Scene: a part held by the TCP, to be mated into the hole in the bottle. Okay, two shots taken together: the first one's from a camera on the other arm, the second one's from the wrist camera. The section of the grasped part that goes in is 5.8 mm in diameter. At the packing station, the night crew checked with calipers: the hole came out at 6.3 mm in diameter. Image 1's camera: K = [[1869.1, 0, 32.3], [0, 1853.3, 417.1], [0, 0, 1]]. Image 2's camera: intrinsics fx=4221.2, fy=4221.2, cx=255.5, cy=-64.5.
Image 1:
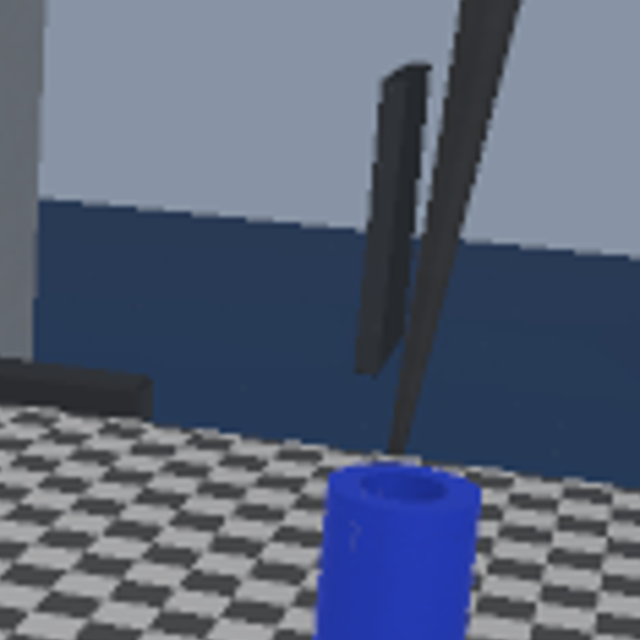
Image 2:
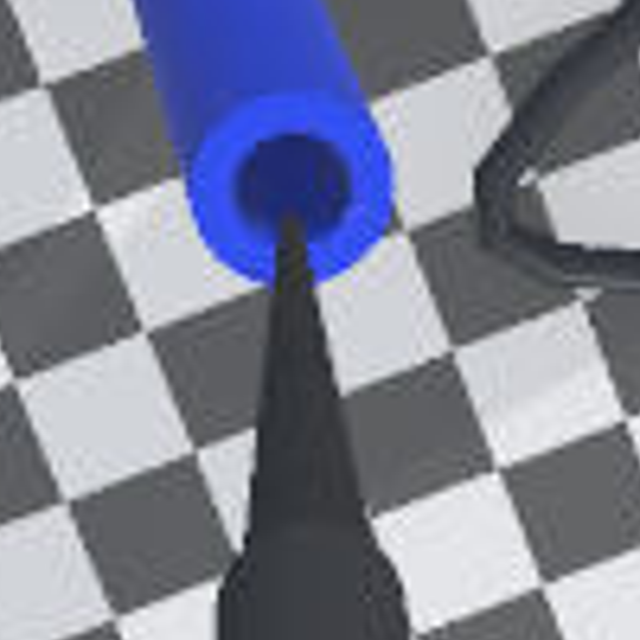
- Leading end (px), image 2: (290, 223)
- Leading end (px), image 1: (394, 456)
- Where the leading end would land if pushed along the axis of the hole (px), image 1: (392, 481)
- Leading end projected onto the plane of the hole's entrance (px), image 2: (286, 210)
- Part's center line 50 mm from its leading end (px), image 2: (309, 571)
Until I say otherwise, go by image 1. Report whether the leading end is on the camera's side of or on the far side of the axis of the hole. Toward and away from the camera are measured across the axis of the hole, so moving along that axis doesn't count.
Far side
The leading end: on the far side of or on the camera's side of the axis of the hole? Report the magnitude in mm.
Far side, 1 mm
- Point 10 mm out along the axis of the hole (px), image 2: (316, 255)
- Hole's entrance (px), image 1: (404, 486)
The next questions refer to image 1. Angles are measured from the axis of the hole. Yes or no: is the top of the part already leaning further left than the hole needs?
no
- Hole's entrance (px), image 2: (292, 190)
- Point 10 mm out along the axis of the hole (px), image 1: (418, 350)
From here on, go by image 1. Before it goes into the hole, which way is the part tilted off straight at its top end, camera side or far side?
Far side
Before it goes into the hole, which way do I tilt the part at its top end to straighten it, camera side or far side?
Camera side
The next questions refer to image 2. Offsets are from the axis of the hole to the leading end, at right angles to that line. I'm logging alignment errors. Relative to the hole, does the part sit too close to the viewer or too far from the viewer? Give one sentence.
It sits too far from the viewer.
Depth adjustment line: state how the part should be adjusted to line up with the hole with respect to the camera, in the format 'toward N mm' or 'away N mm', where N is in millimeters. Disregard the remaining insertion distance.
toward 1 mm
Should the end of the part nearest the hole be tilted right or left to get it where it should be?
left
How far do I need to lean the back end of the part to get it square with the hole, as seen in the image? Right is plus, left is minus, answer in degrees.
4°
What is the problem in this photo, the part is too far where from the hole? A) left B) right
A
